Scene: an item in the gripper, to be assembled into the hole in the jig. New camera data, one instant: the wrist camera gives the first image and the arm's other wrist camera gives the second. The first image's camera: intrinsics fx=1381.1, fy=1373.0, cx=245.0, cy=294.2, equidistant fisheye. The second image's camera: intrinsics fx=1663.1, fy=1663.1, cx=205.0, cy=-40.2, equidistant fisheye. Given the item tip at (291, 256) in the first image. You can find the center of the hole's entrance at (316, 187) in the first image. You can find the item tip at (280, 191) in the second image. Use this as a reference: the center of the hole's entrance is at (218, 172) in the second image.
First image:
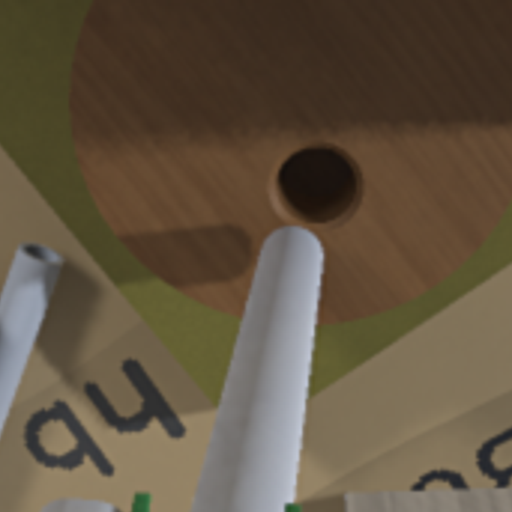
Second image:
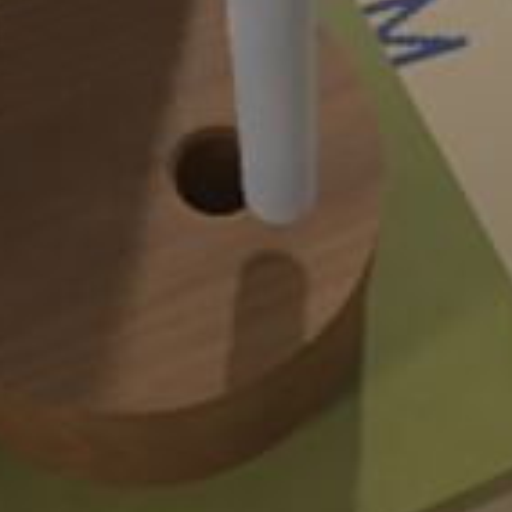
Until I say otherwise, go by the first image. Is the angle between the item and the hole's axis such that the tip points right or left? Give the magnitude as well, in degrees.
right, 3°
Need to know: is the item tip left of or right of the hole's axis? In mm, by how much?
left, 3.4 mm
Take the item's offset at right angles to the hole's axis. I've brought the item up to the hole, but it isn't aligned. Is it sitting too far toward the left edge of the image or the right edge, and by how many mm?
The left edge, 3.4 mm
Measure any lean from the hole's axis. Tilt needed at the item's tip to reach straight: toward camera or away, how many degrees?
Toward, 2°
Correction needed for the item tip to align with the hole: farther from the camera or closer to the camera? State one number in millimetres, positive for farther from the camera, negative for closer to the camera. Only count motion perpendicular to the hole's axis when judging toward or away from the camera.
-8.6
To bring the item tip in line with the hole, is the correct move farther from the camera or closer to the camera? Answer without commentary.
closer
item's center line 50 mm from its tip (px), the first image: (266, 388)
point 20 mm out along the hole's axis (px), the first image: (317, 228)
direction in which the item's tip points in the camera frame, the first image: [0.09, -0.31, 0.95]
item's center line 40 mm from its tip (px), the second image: (272, 32)
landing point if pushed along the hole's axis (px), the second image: (279, 209)
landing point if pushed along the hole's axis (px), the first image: (292, 244)
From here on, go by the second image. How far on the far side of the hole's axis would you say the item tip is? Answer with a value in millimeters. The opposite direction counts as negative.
-5.2
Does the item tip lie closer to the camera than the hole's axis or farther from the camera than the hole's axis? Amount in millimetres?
closer, 5.2 mm
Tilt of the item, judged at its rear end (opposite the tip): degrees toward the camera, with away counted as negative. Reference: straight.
2°
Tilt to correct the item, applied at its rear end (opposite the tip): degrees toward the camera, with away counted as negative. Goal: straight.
-2°
